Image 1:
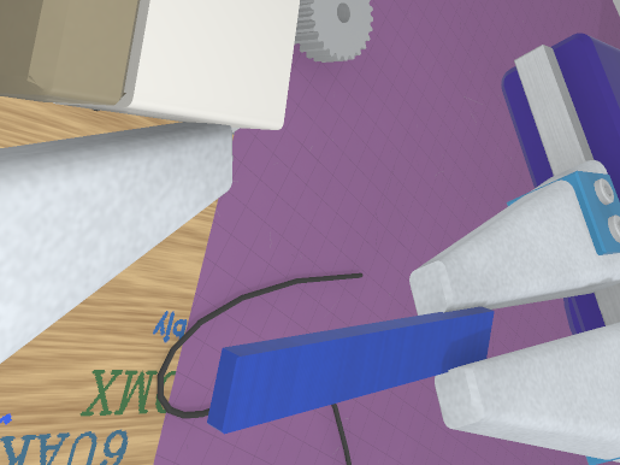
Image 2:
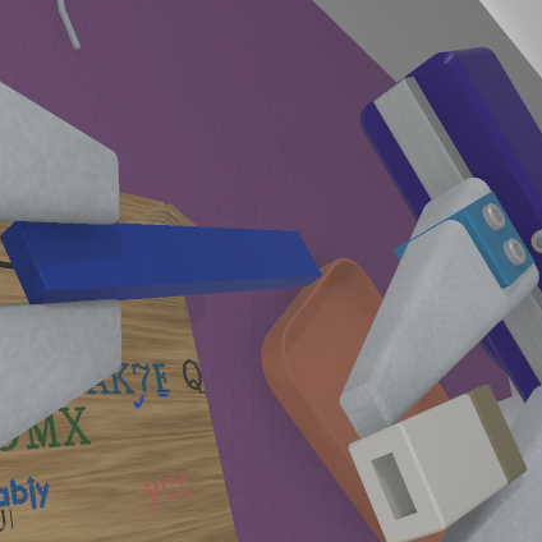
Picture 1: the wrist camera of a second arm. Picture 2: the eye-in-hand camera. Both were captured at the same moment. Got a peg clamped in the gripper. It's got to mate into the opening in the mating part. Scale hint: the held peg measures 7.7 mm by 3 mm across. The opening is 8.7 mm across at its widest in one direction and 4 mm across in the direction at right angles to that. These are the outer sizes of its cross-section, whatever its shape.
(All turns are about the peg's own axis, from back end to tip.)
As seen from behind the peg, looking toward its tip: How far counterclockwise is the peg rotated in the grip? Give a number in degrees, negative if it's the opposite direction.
31.7
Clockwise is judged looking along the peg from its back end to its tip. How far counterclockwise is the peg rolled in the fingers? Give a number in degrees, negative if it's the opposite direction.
31.7
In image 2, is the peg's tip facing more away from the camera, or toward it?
away
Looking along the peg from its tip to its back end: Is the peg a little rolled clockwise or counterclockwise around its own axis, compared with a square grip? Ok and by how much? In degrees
31.7° clockwise
